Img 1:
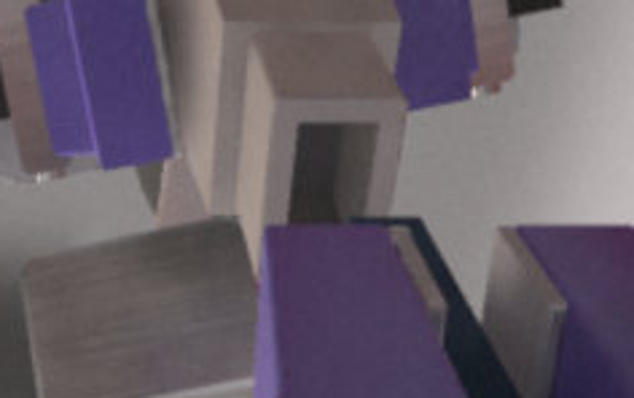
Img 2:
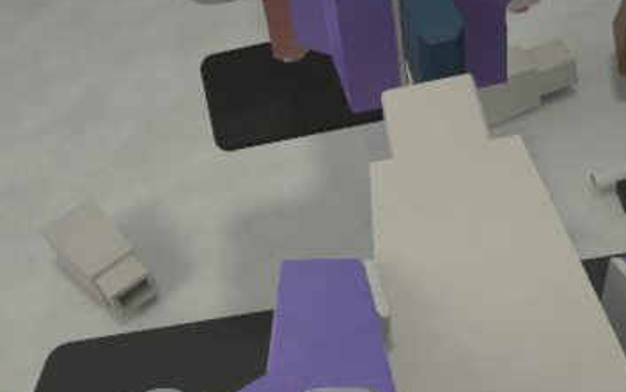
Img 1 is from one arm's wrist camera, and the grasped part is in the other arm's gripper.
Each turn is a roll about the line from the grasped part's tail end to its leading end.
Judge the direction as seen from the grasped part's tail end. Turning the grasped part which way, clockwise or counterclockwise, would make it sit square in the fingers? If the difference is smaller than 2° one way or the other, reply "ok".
Clockwise
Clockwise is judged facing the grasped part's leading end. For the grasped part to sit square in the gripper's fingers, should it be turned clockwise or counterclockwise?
Counterclockwise
